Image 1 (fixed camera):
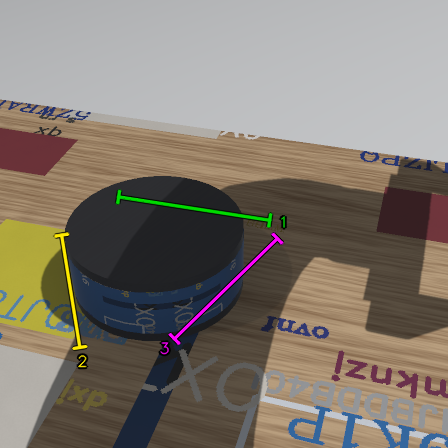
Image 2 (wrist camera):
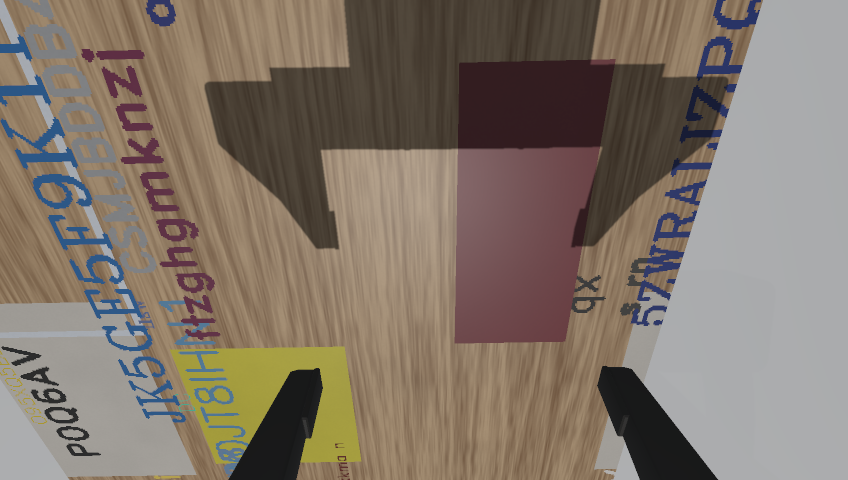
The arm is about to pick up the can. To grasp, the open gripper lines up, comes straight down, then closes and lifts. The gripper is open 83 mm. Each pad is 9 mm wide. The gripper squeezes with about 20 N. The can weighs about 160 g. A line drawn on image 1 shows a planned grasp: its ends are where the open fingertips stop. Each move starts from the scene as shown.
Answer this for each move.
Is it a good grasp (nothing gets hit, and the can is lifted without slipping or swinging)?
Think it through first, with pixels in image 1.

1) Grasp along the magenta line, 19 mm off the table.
Open fingertips: (174, 338) and (277, 238)
Way in: clear.
The fingers overlap it by 16 mm from their tips.
They meet a corner or a slope.
That's too steep for friction to hold.
Answer: No.

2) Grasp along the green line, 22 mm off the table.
Open fingertips: (118, 196) and (269, 220)
Way in: clear.
The fingers overlap it by 13 mm from their tips.
They meet a corner or a slope.
That's too steep for friction to hold.
Answer: No.
